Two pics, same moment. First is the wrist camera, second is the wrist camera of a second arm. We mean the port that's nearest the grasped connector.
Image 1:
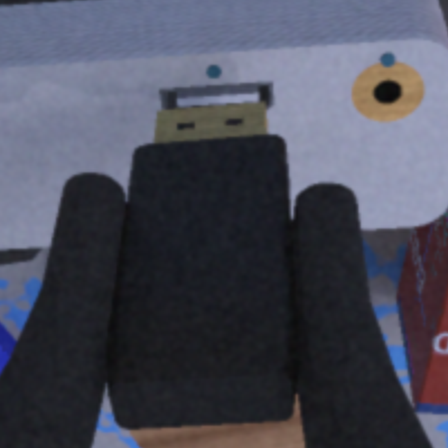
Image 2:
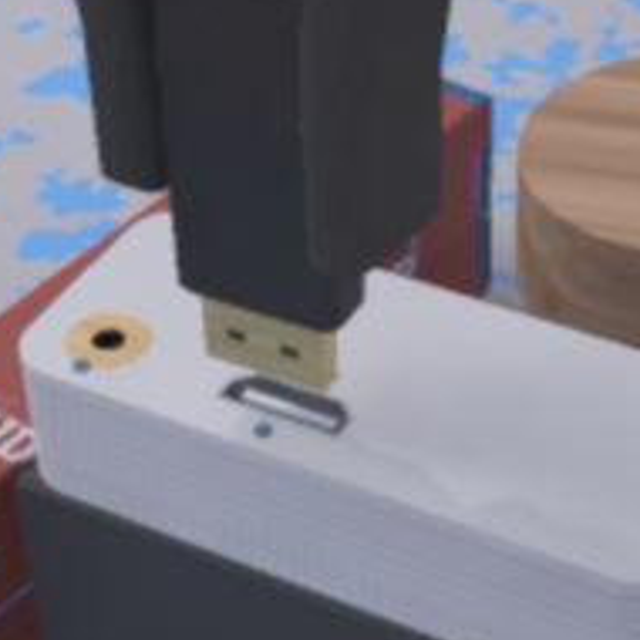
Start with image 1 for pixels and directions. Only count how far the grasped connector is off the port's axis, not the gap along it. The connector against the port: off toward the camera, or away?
toward the camera
